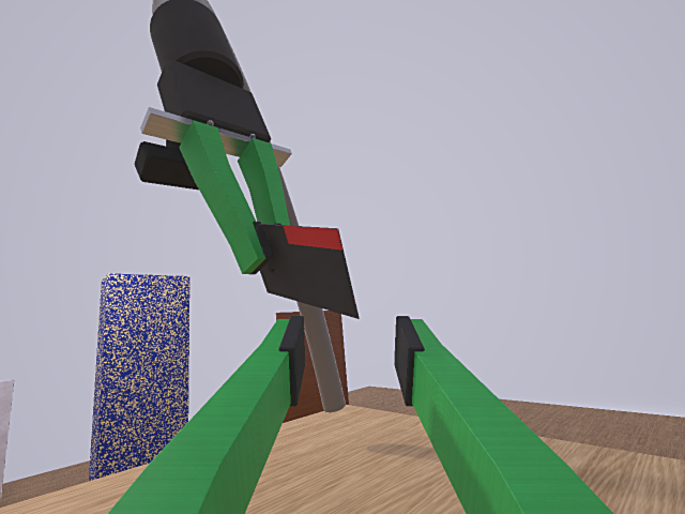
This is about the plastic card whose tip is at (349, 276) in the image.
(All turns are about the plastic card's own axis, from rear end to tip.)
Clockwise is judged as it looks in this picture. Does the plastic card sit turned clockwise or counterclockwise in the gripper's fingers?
Counterclockwise
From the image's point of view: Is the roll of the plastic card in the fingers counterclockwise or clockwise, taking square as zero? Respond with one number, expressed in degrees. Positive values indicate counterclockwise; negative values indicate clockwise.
+24.7
